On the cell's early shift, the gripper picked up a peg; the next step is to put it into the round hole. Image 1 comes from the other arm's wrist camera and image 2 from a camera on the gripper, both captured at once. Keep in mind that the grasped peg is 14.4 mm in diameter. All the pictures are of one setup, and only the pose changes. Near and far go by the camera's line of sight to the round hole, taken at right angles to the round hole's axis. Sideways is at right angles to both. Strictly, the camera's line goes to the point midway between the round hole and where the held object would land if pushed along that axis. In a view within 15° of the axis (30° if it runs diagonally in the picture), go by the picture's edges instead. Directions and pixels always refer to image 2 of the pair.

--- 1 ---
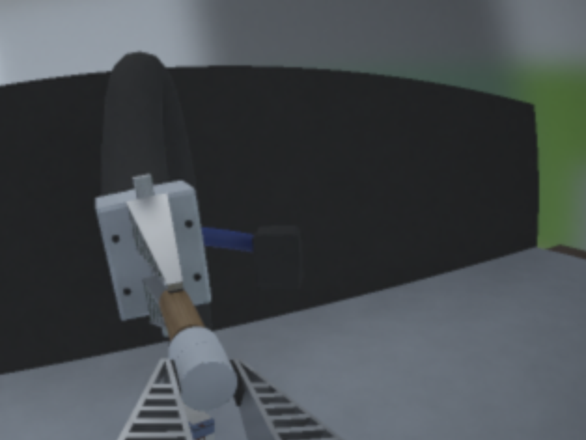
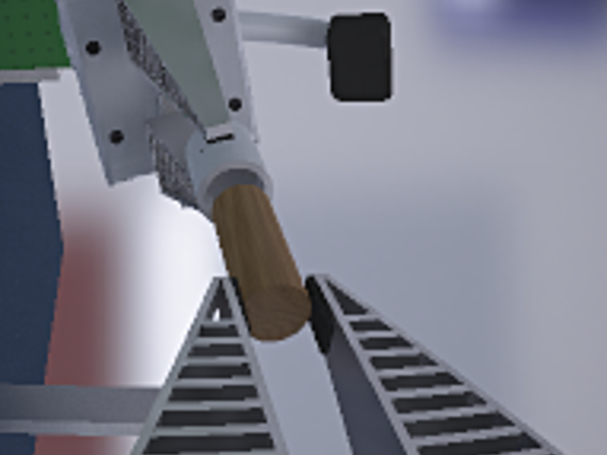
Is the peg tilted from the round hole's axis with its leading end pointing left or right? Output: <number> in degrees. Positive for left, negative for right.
0
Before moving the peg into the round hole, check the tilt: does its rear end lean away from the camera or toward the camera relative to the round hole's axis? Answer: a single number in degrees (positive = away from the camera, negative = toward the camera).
0
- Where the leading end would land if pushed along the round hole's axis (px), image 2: [235, 195]

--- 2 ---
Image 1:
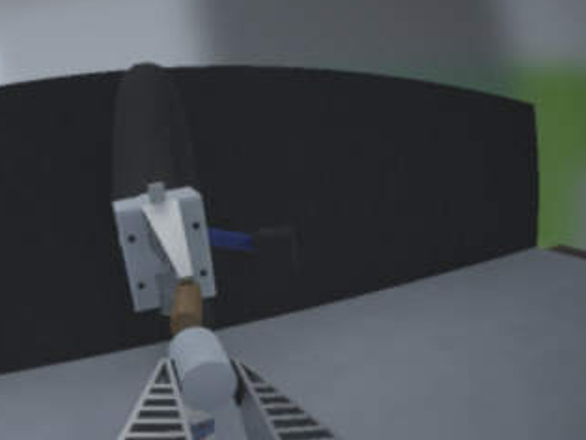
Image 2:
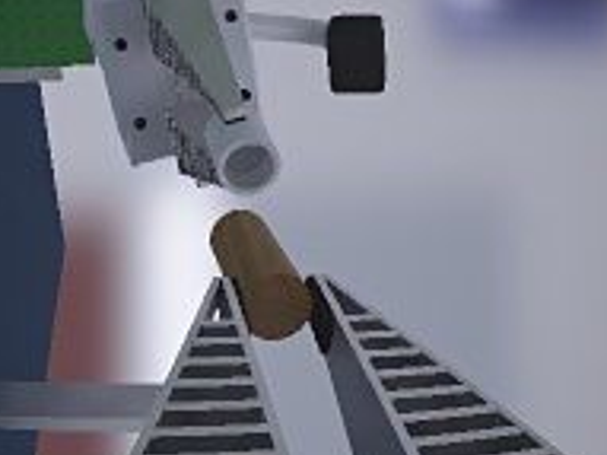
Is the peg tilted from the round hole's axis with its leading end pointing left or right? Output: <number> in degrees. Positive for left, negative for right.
+5
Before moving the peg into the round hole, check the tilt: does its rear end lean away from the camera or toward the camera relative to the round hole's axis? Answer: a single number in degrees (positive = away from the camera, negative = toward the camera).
-12
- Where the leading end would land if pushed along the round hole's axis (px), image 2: [213, 158]

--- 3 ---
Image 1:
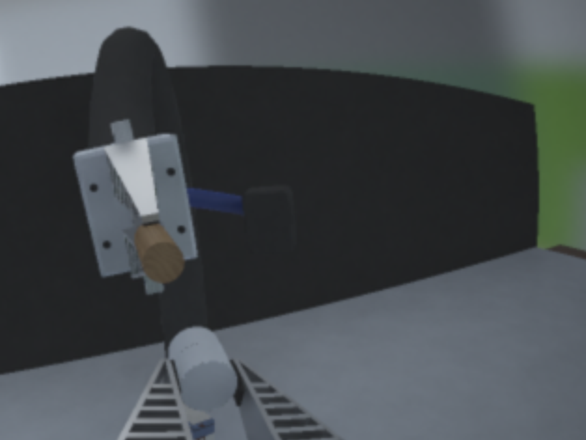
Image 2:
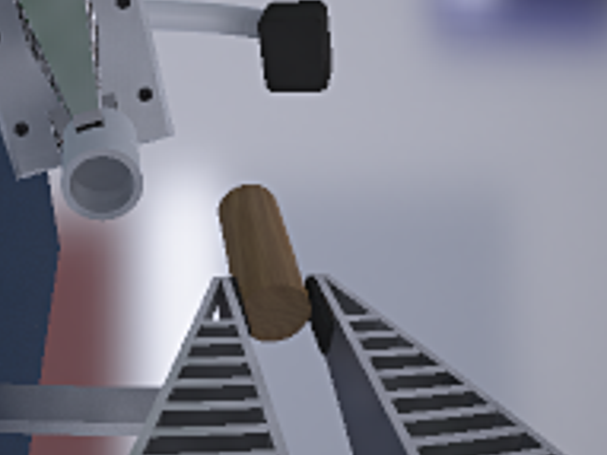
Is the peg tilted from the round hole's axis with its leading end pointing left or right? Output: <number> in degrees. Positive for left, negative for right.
-3
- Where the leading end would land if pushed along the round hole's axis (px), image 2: [246, 205]

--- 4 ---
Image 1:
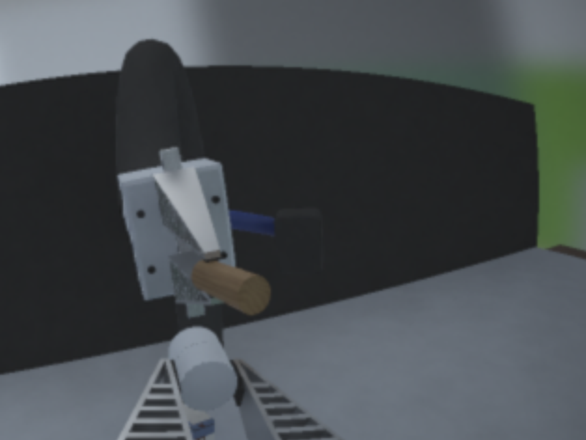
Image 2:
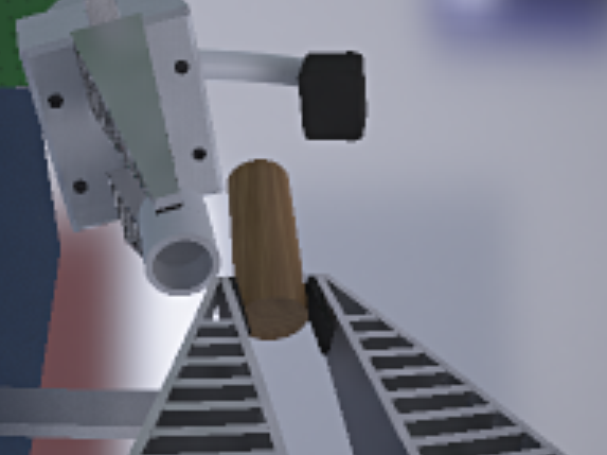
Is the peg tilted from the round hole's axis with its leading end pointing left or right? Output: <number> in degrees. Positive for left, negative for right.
-9
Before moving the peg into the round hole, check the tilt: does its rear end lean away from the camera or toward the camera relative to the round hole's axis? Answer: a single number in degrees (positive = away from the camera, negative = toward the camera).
+12
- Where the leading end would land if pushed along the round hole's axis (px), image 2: [256, 177]

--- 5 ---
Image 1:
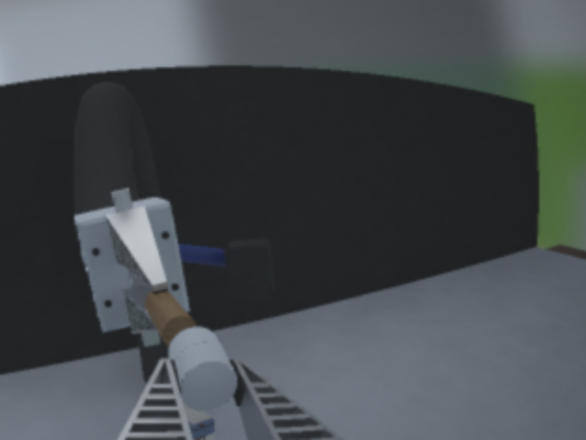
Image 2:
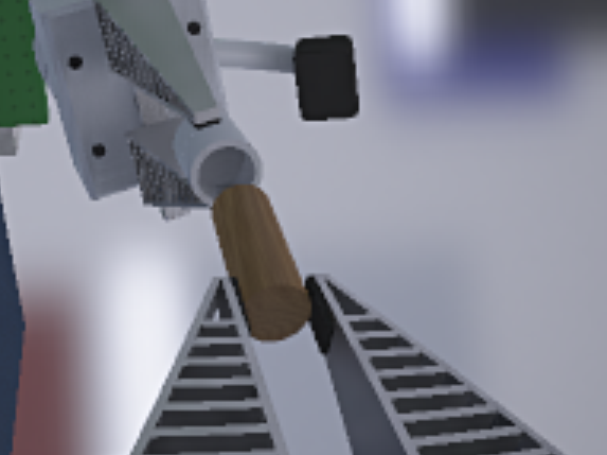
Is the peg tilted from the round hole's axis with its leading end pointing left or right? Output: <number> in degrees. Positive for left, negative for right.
-4
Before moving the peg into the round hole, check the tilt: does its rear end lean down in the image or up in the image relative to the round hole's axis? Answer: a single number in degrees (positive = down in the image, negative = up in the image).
+6
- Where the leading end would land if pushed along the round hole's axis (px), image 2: [225, 183]

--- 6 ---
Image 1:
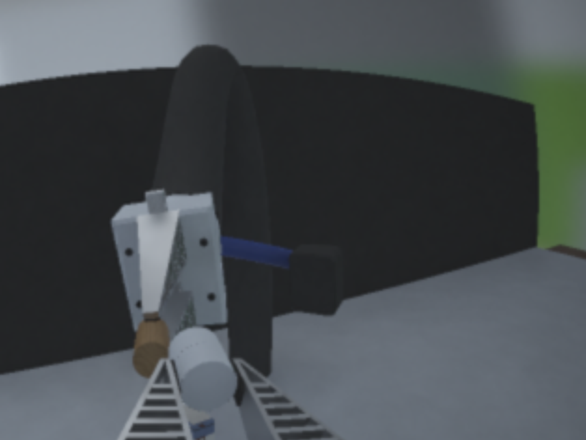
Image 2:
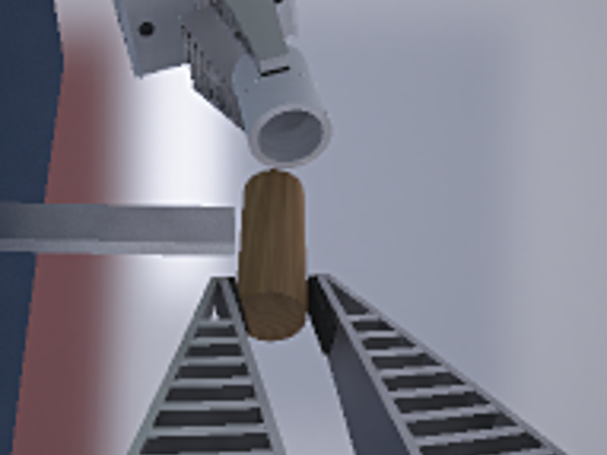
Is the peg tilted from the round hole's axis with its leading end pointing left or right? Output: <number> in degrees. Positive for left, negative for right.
-9
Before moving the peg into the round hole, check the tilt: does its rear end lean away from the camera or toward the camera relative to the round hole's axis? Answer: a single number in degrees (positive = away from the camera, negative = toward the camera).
-9
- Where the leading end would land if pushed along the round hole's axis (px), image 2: [272, 188]
